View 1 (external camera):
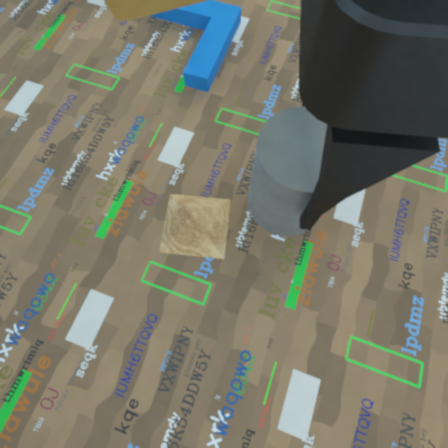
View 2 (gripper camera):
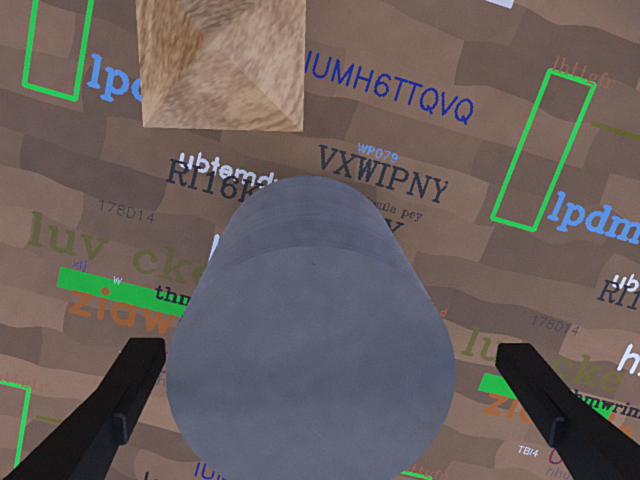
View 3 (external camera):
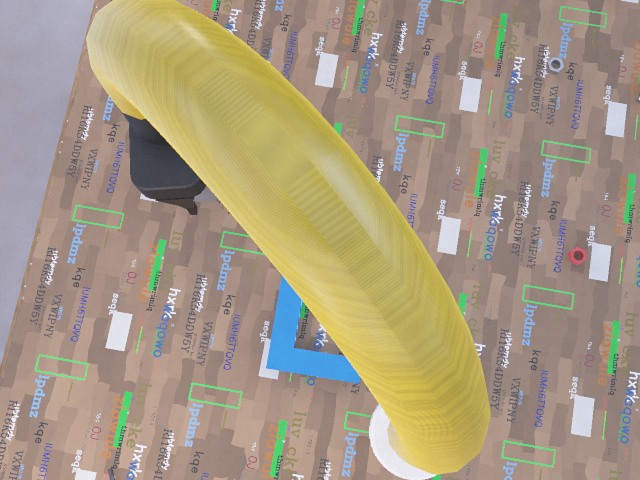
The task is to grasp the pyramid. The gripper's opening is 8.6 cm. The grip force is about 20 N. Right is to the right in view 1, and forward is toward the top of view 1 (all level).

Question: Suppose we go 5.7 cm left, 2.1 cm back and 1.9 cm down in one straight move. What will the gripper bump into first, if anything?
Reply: Nothing
